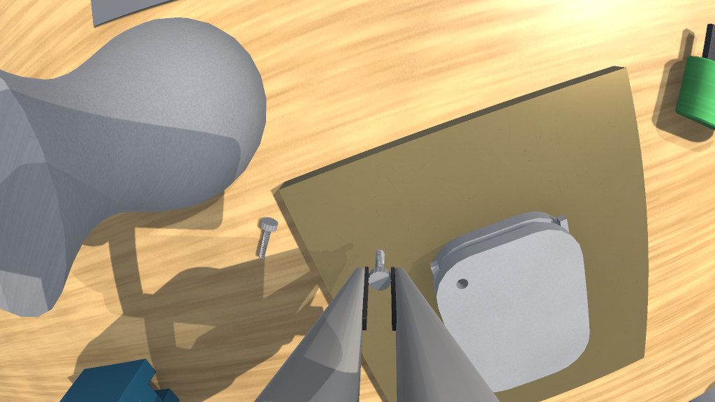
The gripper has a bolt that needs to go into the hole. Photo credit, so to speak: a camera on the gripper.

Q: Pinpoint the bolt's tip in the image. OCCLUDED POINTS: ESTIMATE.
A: (380, 253)

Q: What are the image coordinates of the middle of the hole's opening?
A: (462, 284)

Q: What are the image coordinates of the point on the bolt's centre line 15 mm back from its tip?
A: (379, 276)

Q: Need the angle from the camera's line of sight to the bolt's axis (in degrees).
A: 28.7 degrees

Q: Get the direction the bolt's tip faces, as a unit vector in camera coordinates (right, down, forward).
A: [0.05, -0.35, 0.93]

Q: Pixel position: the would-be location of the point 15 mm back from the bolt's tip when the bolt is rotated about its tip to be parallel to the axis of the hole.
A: (379, 276)

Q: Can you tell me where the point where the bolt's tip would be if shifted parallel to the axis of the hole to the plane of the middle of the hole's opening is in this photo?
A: (380, 251)

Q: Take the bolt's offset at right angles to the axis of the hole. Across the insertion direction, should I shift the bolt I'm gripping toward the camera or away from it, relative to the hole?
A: I should shift it away from the camera.

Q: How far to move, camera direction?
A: 20.1 mm away from the camera.

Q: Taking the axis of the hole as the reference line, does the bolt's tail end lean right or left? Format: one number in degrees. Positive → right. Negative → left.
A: 0.0
